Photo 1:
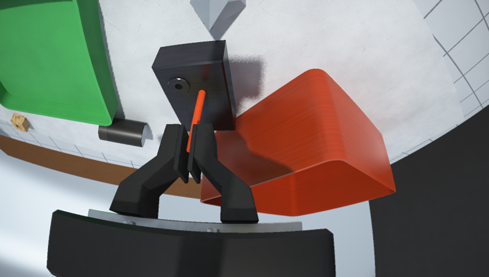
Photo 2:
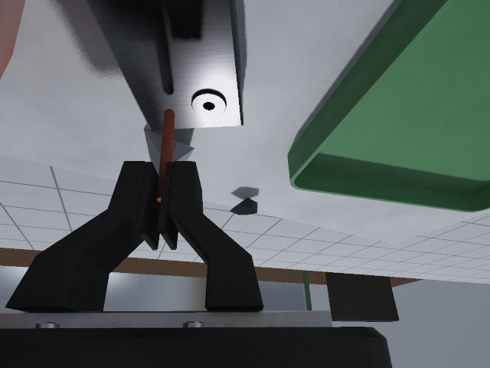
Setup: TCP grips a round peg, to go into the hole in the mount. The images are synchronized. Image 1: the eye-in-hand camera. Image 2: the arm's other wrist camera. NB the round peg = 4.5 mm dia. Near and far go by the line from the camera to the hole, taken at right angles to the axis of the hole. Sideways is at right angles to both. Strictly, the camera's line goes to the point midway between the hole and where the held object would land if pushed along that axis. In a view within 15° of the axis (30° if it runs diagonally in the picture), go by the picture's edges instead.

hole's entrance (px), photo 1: x=178, y=86
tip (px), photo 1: x=202, y=90
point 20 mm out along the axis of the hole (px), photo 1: x=172, y=111
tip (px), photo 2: x=169, y=110
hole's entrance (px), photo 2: x=208, y=106
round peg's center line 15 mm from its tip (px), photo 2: x=167, y=138
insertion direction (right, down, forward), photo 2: [-0.02, -0.88, 0.48]
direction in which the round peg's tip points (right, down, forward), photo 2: [-0.06, -0.87, 0.48]
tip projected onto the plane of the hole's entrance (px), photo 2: x=170, y=104
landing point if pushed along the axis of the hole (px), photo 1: x=203, y=87
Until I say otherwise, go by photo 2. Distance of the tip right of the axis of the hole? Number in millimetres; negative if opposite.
-16.3
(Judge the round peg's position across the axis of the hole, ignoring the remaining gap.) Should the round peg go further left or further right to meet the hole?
right
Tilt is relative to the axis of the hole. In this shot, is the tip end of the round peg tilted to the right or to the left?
It's tilted to the left.
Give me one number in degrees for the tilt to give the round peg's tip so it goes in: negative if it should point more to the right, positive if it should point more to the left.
-2°
